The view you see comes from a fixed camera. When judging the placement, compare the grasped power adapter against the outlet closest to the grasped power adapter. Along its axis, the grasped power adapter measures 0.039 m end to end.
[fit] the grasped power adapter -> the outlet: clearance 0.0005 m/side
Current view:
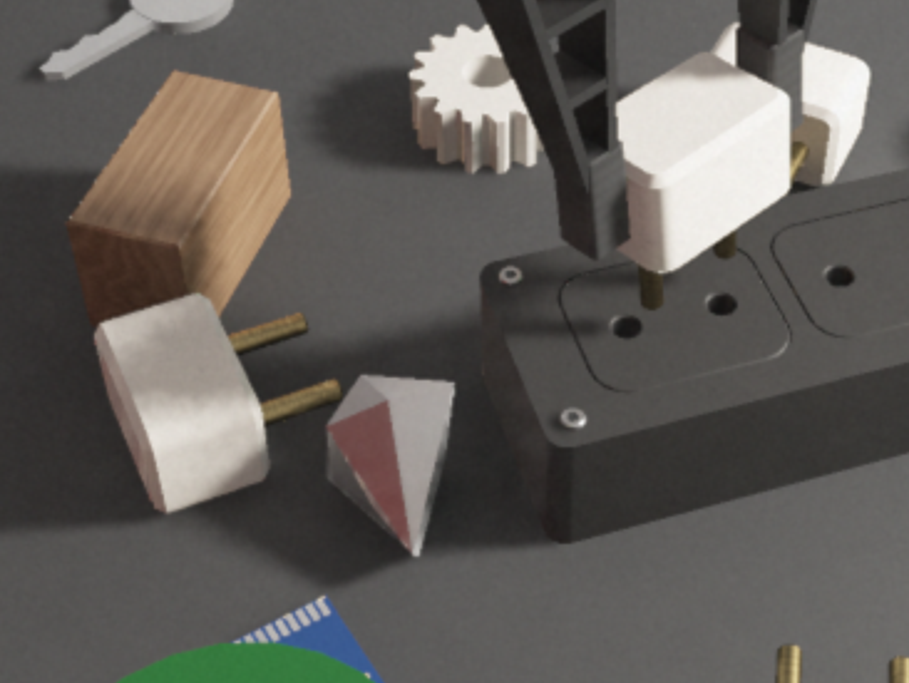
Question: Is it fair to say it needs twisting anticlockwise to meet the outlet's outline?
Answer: No
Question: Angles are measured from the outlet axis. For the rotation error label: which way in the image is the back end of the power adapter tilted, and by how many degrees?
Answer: Left, 6°
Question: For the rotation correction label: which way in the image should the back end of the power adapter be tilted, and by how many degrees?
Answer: Right, 6°
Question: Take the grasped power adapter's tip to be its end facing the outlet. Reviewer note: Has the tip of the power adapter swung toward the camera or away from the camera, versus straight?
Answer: The tip has swung 3° toward the camera.
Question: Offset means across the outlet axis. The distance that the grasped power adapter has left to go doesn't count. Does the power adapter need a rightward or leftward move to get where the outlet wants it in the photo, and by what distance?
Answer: Leftward, 2.3 mm
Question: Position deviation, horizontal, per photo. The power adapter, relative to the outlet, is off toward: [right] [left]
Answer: Right
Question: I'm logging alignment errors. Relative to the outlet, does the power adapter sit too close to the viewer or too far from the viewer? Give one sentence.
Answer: It sits too far from the viewer.
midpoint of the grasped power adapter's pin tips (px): (689, 278)
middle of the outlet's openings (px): (673, 315)
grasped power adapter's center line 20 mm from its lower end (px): (685, 196)
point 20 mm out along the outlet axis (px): (679, 239)
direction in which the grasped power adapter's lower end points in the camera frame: [0.06, 0.74, 0.68]
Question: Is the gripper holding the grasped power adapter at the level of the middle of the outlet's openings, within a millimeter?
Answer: no
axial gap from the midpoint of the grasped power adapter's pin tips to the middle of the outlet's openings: 6.2 mm
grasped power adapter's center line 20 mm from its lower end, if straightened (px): (695, 200)
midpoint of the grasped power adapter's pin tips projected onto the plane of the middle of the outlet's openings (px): (687, 301)
